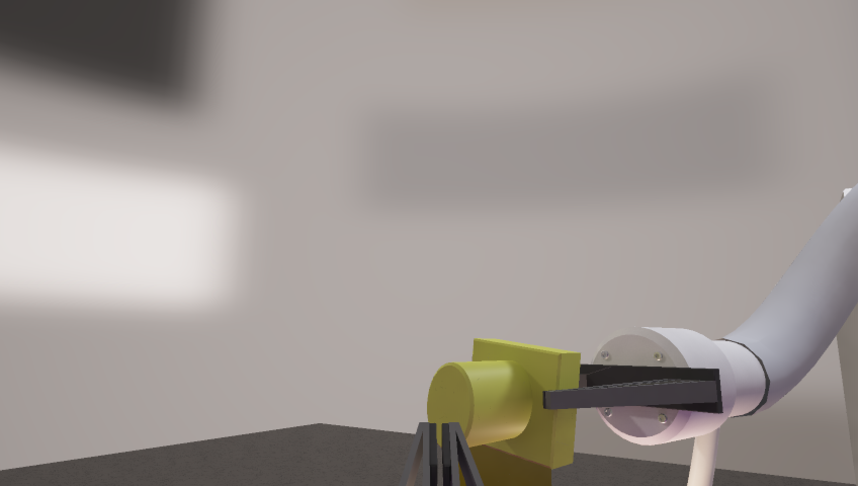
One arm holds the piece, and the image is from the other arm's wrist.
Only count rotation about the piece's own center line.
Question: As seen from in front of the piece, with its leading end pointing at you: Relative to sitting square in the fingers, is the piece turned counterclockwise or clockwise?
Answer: clockwise

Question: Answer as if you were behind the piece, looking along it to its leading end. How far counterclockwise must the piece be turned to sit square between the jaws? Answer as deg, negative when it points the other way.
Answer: -7.9

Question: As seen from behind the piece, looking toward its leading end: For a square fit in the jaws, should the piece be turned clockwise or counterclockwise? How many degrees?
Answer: clockwise, 7.9 degrees

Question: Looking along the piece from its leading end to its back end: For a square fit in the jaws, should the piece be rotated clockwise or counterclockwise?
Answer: counterclockwise
